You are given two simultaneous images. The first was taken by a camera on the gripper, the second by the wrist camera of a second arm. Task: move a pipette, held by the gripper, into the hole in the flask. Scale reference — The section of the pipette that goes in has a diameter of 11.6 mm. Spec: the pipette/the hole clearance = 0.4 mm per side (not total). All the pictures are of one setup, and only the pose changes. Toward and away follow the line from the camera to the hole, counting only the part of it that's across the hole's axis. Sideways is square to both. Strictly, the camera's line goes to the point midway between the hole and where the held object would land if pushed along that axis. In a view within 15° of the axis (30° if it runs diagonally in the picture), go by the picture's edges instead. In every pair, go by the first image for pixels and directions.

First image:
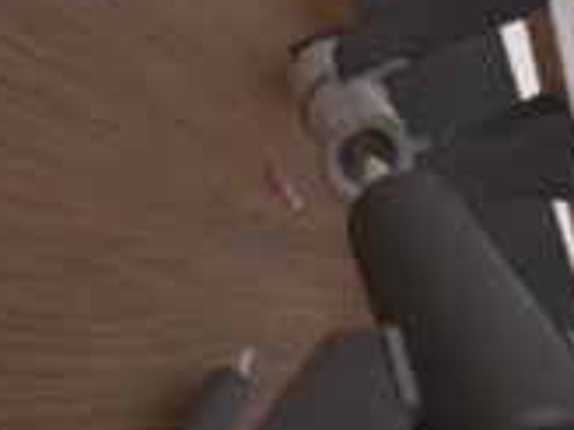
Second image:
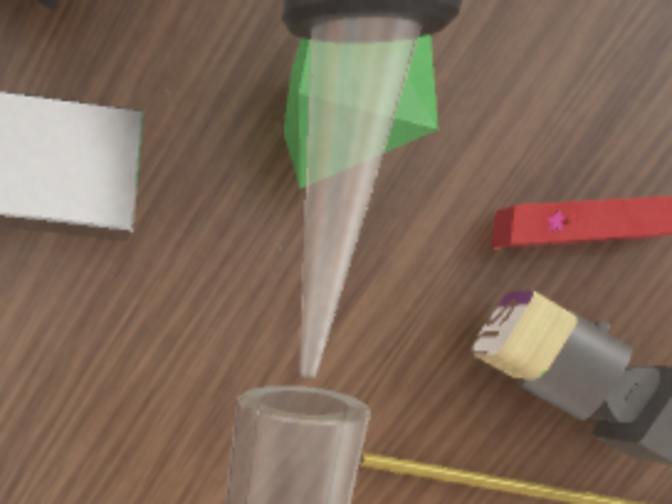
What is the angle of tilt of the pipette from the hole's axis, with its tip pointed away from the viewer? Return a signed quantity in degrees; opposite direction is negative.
0.0

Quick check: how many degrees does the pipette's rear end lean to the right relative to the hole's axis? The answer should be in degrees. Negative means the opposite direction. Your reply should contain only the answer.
0.0
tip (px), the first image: (371, 162)
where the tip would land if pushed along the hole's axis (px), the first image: (368, 157)

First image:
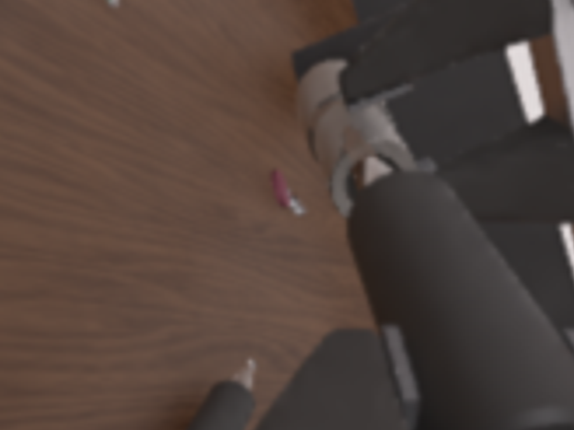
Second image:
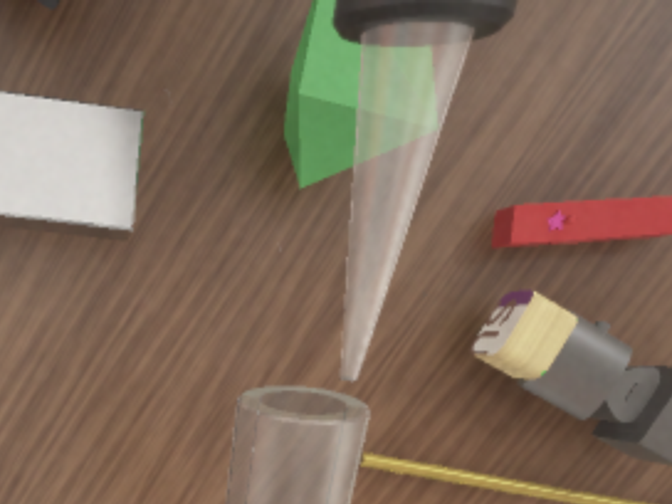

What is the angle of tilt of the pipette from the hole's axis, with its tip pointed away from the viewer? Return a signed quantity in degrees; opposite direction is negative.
0.0

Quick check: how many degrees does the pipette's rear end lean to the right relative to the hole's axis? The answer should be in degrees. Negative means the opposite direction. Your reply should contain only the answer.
0.0
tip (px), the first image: (371, 162)
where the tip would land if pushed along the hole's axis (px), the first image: (368, 157)

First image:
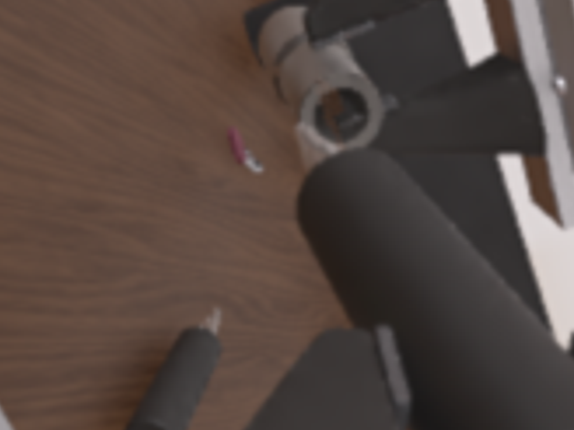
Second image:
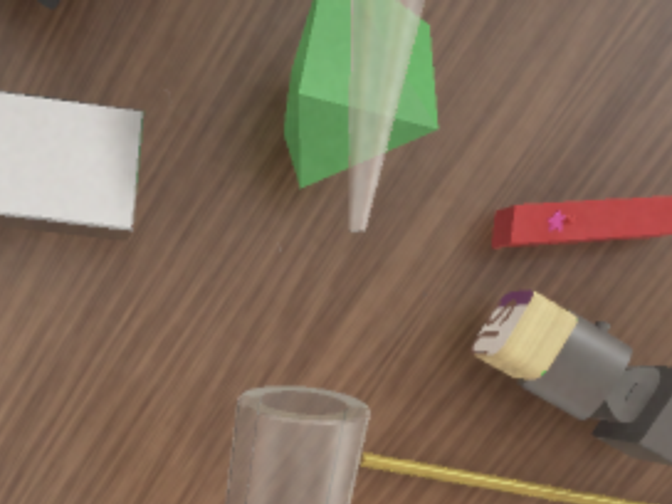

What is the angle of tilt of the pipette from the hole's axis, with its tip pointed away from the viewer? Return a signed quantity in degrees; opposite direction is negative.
-5.1

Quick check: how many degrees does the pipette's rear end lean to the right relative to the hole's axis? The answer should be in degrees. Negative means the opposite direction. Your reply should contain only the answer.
+3.2
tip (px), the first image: (300, 130)
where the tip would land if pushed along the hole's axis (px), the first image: (288, 104)
